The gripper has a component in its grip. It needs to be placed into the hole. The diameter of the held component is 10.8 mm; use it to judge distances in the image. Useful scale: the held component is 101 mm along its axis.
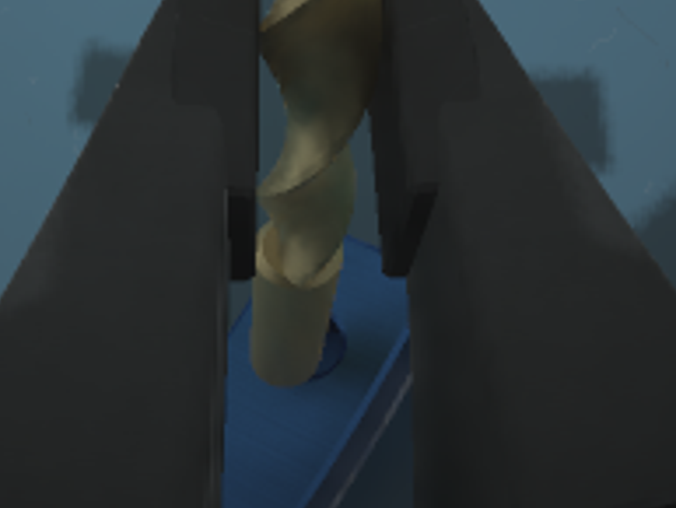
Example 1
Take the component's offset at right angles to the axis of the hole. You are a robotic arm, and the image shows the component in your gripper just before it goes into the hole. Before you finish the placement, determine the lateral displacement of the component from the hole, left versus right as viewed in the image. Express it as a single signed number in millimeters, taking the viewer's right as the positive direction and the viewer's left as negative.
-3 mm

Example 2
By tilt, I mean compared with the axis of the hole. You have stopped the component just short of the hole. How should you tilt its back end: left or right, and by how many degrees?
Left, 14°

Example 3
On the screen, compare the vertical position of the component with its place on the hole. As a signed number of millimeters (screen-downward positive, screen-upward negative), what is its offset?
+3 mm

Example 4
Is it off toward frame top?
No

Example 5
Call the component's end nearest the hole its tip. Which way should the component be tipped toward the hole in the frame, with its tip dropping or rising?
rising

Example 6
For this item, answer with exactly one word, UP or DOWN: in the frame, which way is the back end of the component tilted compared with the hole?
UP
